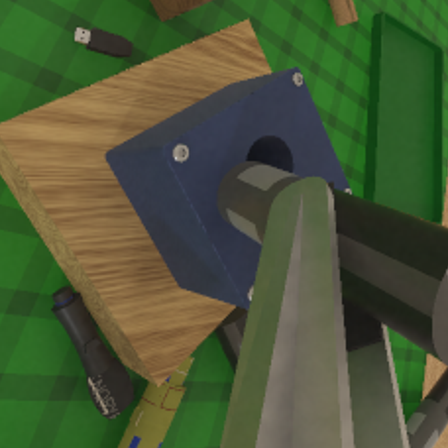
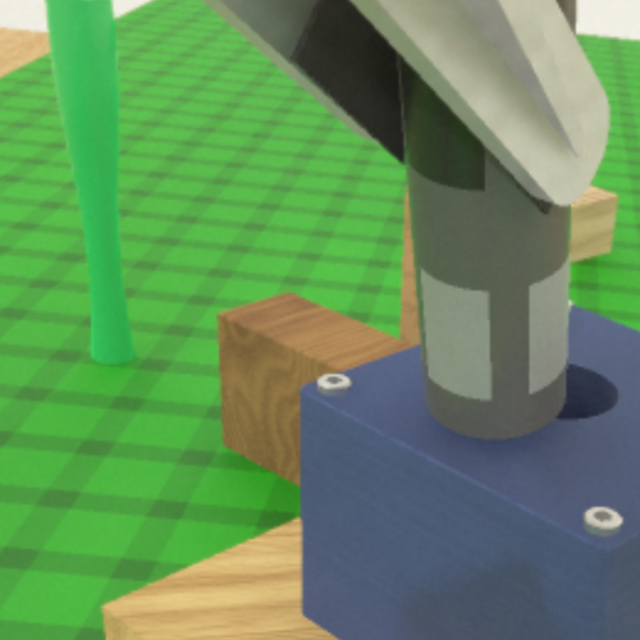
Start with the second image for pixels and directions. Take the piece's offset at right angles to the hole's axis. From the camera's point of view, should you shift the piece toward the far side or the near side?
The far side
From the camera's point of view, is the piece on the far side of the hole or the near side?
The near side
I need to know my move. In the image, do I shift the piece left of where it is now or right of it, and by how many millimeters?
Right of it, 11.3 mm
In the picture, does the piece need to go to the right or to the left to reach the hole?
It needs to go to the right.
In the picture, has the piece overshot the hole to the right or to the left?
It has overshot to the left.
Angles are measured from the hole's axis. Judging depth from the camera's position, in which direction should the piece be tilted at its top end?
Away from the camera's position
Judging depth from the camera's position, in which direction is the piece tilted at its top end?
Toward the camera's position
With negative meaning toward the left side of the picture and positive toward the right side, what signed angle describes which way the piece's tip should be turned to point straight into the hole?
-5°
